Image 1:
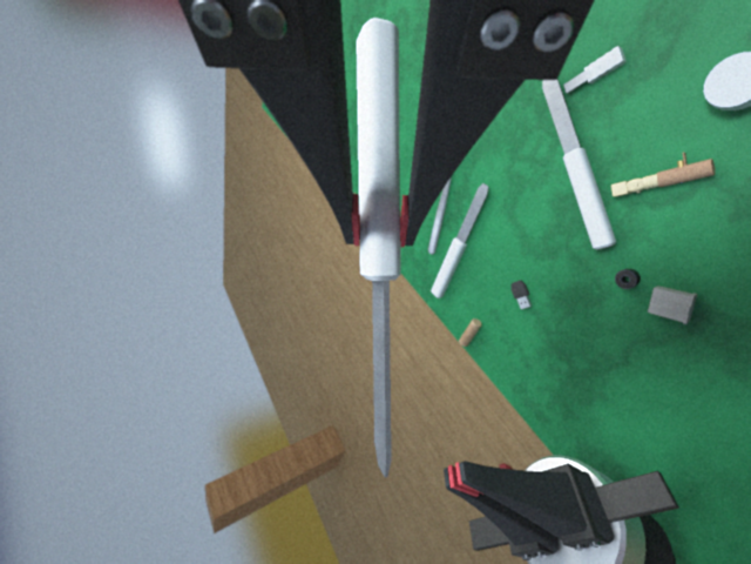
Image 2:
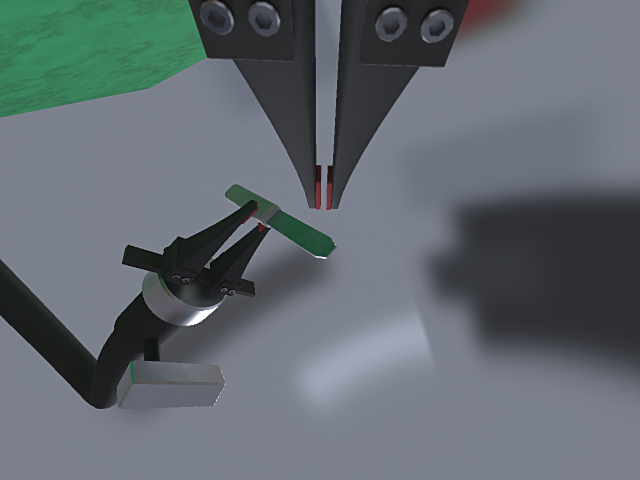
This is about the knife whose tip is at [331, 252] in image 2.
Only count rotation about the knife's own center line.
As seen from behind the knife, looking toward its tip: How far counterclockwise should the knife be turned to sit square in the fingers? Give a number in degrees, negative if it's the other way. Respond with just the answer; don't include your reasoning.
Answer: -18

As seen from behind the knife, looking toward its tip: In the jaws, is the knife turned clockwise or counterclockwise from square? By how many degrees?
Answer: Counterclockwise, 18°

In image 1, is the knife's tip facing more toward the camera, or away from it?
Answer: Away

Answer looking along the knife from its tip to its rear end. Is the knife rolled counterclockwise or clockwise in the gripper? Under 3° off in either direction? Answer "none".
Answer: Clockwise
